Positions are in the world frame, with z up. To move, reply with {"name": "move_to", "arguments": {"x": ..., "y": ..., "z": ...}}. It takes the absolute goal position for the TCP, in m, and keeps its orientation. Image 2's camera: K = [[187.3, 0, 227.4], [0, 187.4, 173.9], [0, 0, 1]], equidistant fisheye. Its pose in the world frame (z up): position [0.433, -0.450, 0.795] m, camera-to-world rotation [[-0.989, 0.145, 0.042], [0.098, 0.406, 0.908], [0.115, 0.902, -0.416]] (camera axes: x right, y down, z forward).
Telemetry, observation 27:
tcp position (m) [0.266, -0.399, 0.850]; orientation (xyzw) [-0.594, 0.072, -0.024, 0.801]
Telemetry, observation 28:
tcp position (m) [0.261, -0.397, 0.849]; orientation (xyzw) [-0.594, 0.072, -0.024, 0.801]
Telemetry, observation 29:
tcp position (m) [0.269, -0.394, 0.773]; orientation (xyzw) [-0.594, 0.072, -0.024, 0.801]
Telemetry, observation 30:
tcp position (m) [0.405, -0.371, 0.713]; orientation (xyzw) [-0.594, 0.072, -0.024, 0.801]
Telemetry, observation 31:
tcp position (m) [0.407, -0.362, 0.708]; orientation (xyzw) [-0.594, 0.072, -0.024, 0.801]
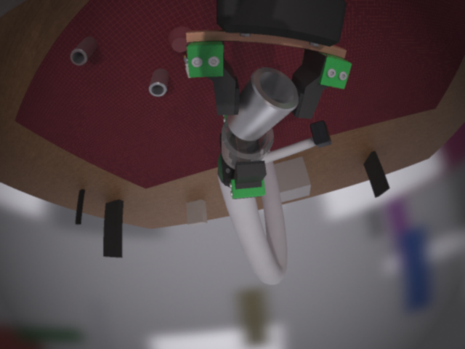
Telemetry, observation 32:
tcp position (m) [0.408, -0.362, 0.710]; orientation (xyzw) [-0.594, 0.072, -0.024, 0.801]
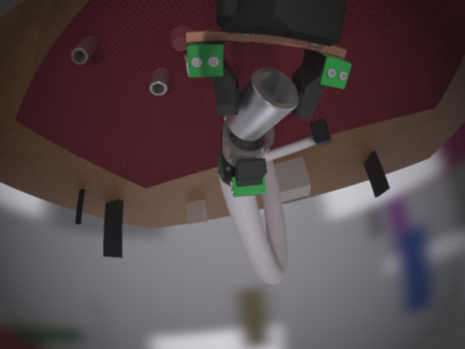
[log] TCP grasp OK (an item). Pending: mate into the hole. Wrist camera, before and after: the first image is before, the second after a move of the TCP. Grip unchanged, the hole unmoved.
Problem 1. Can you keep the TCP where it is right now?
{"name": "move_to", "arguments": {"x": 0.408, "y": -0.362, "z": 0.710}}
